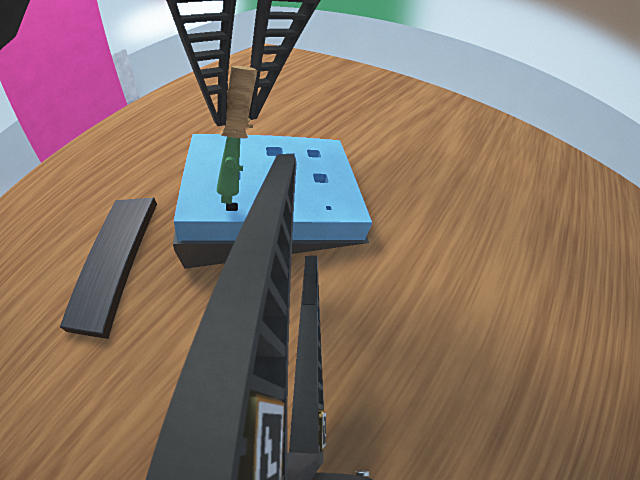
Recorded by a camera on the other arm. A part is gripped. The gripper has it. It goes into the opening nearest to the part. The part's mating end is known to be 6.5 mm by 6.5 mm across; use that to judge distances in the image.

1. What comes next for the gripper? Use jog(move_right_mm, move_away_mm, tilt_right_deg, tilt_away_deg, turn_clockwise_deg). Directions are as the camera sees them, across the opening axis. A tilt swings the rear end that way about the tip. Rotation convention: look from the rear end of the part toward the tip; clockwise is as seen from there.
jog(3.1, 1.8, -5, -7, -4)

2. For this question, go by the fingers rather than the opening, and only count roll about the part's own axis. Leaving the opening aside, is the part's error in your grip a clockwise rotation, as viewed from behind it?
Yes
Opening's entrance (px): (231, 206)
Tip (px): (226, 200)
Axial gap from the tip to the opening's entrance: 7 mm
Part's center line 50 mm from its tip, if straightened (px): (227, 124)
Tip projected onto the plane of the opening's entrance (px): (226, 208)
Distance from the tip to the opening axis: 4 mm
